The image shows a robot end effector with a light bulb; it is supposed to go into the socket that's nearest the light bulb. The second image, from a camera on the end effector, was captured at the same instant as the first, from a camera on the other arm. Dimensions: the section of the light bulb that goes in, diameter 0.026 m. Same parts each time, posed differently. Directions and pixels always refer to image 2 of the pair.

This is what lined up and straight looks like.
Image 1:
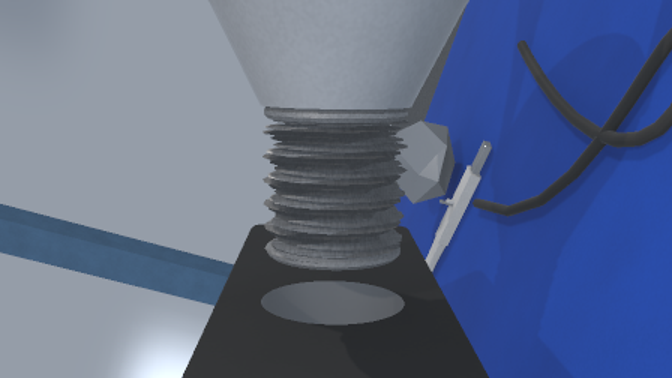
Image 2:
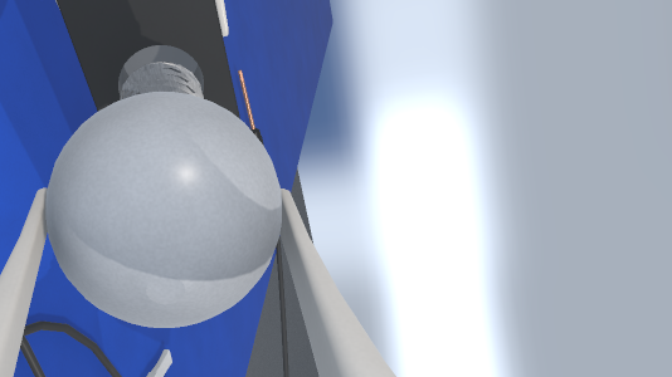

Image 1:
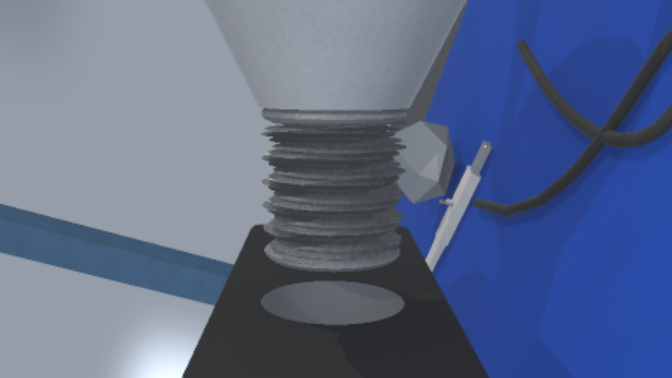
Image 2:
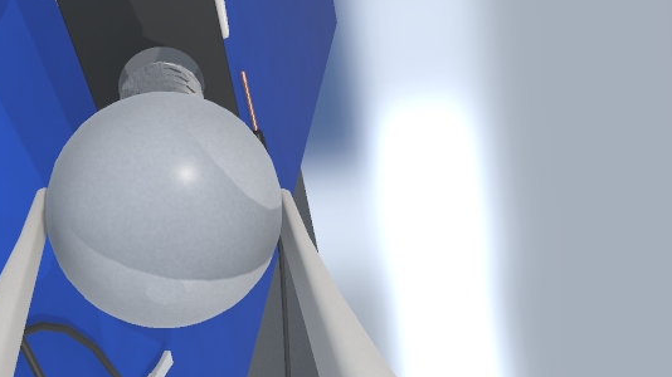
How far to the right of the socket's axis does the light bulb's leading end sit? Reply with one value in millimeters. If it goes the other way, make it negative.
0.0
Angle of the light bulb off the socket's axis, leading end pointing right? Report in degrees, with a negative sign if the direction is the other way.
0
